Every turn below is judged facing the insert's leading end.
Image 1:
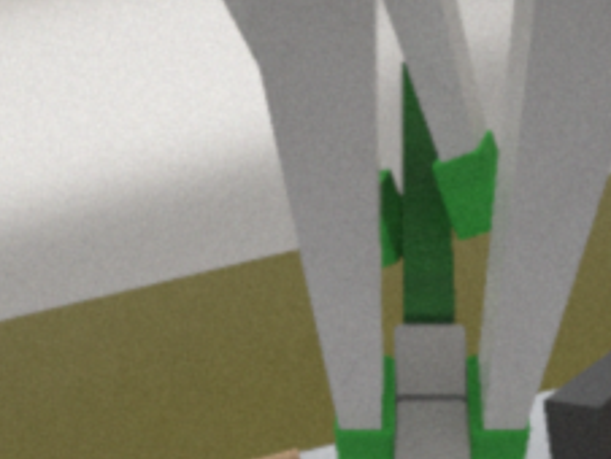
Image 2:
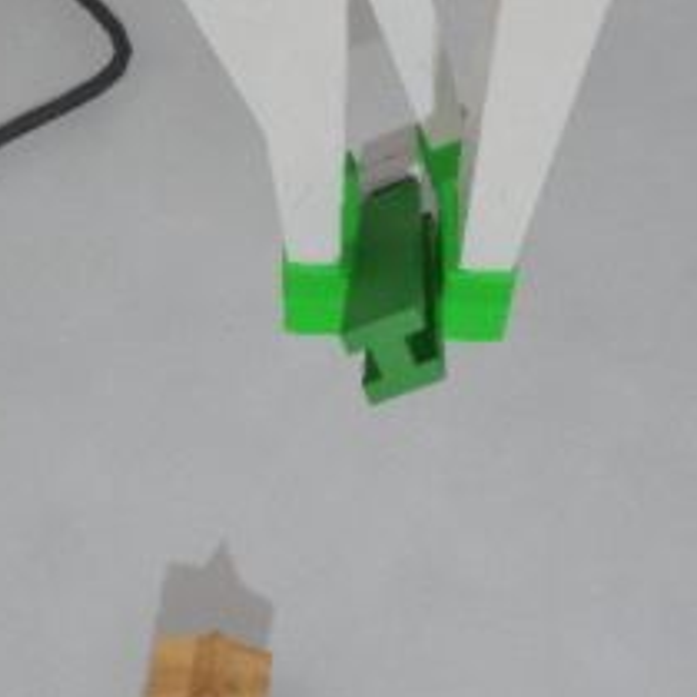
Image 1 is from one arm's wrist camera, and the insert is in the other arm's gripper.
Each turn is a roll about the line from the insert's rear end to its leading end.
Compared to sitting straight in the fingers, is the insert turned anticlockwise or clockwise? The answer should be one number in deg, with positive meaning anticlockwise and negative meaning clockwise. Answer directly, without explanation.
-25
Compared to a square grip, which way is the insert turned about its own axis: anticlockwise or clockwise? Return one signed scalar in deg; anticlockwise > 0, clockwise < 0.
-25
